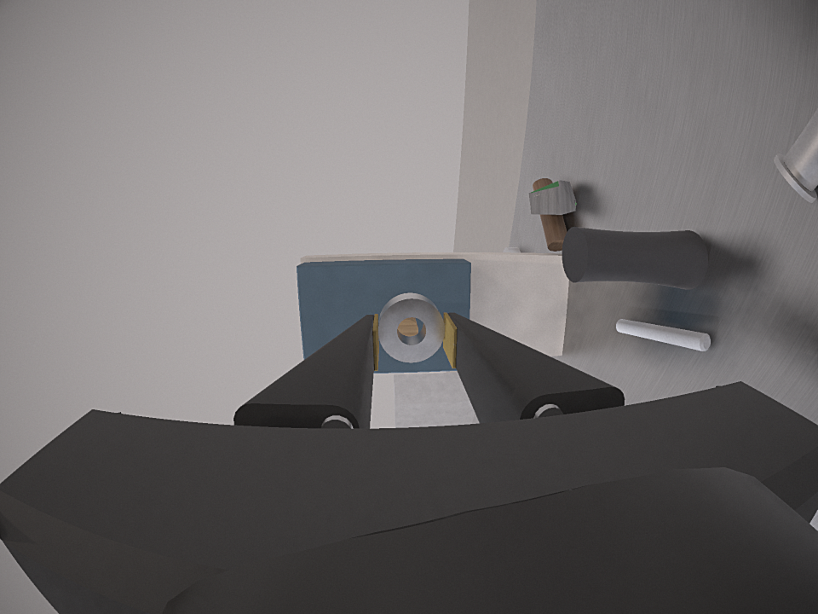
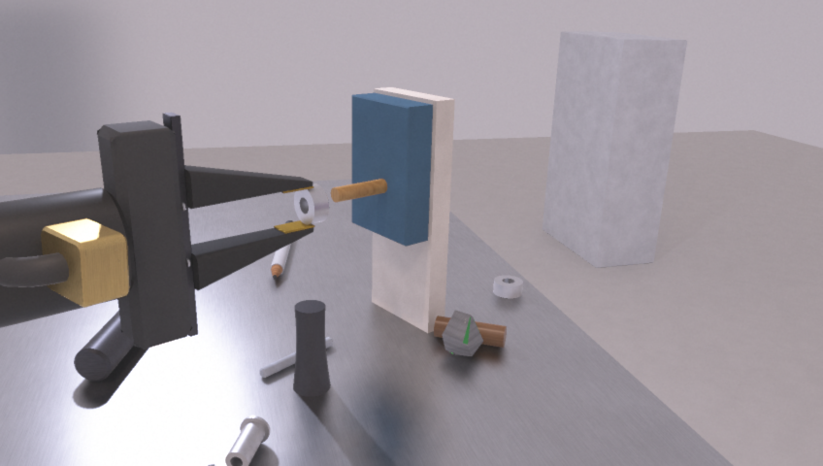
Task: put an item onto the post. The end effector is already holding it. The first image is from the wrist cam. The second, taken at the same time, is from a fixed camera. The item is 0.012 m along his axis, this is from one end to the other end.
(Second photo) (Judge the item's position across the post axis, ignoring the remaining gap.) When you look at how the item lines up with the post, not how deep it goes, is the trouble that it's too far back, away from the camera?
No

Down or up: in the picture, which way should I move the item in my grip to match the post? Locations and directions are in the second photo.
up

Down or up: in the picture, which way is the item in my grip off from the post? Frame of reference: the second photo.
down

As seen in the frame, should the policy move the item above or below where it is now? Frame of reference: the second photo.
Above
